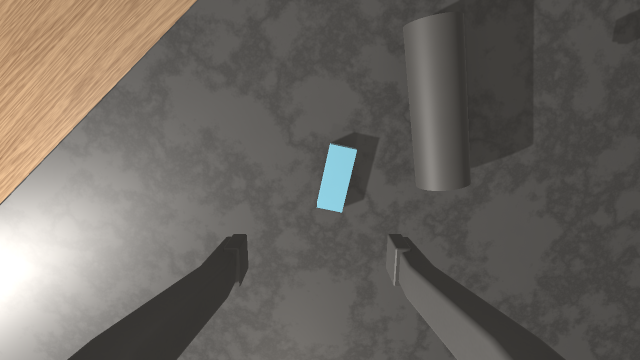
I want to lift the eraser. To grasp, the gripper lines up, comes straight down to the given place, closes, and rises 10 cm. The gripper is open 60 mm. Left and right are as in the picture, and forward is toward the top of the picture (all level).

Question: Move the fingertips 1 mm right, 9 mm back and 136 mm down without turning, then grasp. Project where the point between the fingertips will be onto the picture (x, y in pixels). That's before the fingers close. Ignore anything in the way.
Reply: [318, 191]

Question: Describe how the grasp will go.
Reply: It's held firmly, and lifts cleanly.

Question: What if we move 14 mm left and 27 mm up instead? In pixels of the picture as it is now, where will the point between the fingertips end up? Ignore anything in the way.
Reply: [276, 286]

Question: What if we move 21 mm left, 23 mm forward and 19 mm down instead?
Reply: [272, 188]

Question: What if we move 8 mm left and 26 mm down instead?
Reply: [301, 228]

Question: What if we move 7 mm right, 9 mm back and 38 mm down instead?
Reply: [329, 236]

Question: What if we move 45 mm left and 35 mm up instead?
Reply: [176, 299]

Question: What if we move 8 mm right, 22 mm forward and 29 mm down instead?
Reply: [333, 185]
